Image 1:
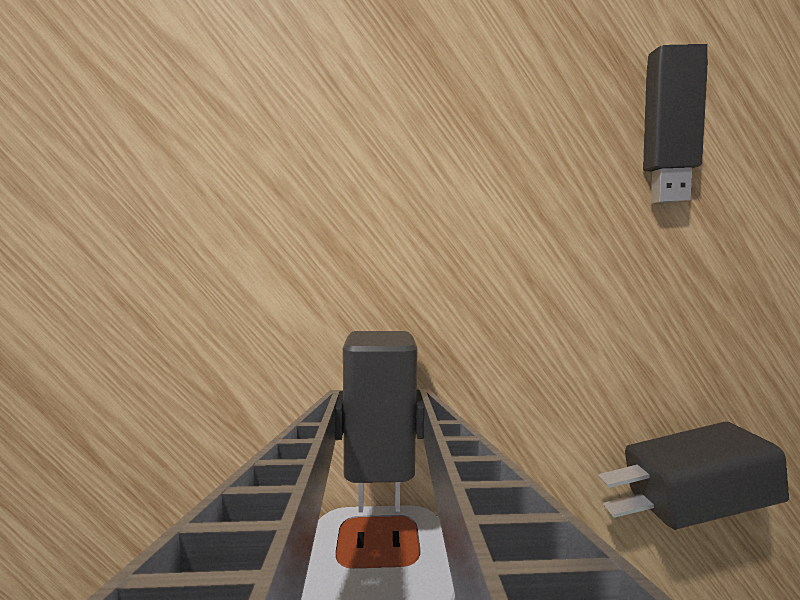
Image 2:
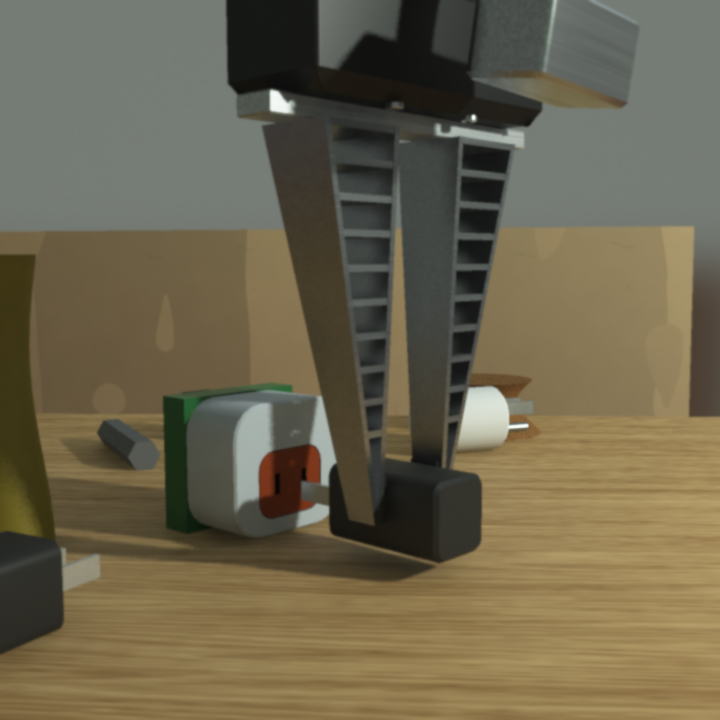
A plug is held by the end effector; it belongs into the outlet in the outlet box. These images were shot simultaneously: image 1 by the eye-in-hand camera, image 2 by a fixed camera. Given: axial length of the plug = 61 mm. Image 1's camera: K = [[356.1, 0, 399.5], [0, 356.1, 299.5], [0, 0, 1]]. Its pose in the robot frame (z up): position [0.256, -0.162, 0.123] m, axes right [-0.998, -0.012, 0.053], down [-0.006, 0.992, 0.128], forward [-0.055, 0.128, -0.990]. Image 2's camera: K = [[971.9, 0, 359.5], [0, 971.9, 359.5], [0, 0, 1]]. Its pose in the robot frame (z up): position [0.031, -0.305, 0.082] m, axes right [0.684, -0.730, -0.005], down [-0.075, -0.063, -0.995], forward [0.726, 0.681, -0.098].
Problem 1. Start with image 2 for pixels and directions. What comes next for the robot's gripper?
It's lined up and straight, so slide it straight in.
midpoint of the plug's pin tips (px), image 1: [379, 506]
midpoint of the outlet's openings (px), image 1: [378, 539]
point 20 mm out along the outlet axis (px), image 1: [378, 487]
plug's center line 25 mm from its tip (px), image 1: [379, 440]
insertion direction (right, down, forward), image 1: [-0.01, 0.99, 0.13]
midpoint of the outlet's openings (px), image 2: [290, 480]
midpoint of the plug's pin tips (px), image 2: [315, 486]
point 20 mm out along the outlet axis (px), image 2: [331, 489]
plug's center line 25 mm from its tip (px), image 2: [370, 498]
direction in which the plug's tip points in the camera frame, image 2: [-0.73, -0.06, 0.68]
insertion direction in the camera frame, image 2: [-0.73, -0.06, 0.68]
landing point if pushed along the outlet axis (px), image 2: [290, 481]
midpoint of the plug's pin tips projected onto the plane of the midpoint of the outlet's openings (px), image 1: [379, 539]
